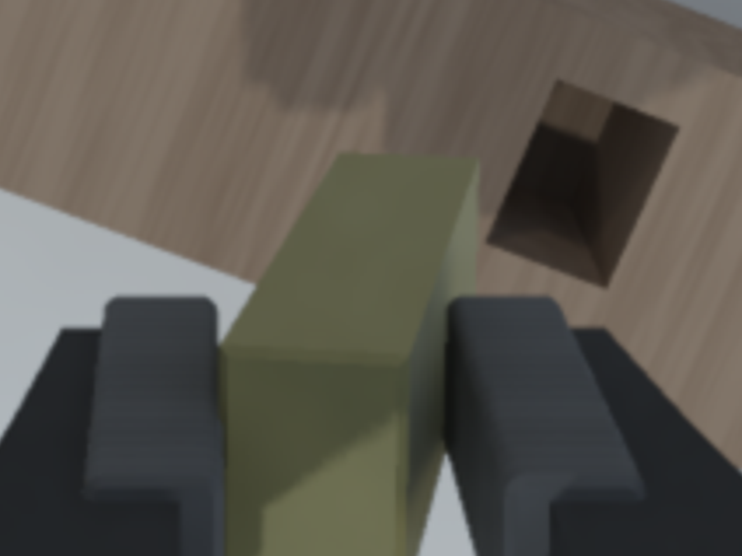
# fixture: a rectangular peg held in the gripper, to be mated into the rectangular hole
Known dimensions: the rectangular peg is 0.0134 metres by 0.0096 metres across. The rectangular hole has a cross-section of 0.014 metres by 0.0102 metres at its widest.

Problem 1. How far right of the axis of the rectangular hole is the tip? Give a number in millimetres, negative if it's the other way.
-13

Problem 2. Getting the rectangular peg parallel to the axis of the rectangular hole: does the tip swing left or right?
left

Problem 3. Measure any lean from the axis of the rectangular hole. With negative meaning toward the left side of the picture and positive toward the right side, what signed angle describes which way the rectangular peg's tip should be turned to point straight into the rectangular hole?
-8°

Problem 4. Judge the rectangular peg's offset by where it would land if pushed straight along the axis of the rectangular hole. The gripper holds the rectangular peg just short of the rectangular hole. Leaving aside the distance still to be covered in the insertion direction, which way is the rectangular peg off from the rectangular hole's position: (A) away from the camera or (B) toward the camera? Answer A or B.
B

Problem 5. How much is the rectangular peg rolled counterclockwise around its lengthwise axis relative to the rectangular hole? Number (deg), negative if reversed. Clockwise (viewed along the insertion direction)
21

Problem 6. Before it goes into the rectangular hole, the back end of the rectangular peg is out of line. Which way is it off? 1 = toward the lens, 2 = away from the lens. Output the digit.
1

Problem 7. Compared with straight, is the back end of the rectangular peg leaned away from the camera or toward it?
Toward the camera

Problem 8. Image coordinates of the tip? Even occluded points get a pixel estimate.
(407, 248)

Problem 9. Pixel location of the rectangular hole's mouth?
(581, 185)

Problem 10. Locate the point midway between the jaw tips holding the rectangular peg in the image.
(331, 373)

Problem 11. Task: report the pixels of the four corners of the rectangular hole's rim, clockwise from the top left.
(556, 78), (680, 126), (606, 289), (484, 243)

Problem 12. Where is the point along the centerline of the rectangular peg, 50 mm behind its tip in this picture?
(311, 478)

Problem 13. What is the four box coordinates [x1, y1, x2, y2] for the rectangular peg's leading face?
[344, 158, 472, 338]

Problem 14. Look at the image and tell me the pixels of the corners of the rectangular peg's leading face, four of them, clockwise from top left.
(347, 158), (472, 163), (467, 338), (344, 331)

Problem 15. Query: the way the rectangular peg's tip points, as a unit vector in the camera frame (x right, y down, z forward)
[0.18, -0.17, 0.97]

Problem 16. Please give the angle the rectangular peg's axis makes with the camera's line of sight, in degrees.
15 deg

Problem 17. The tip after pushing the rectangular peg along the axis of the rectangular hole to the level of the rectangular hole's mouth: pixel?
(391, 175)

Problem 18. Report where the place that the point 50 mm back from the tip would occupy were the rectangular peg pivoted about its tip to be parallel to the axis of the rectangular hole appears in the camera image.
(474, 547)
